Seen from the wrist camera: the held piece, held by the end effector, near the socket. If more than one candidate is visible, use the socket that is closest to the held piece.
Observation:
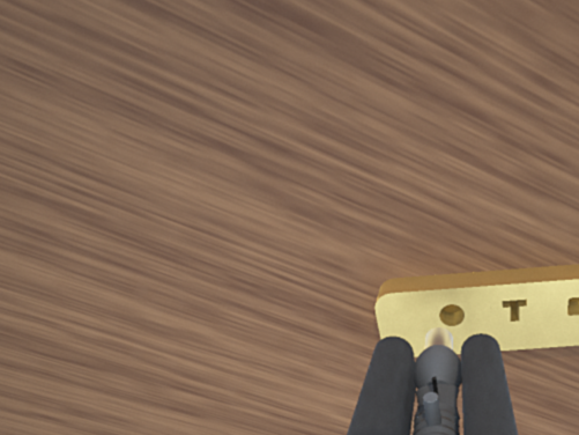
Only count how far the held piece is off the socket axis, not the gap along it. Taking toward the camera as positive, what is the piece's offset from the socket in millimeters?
2.2 mm
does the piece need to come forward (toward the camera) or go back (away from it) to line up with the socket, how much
back, 2.2 mm
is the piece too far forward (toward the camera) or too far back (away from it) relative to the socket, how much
too far forward, 2.2 mm
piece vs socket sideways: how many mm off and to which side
4.5 mm, left
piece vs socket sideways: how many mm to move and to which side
4.5 mm, right
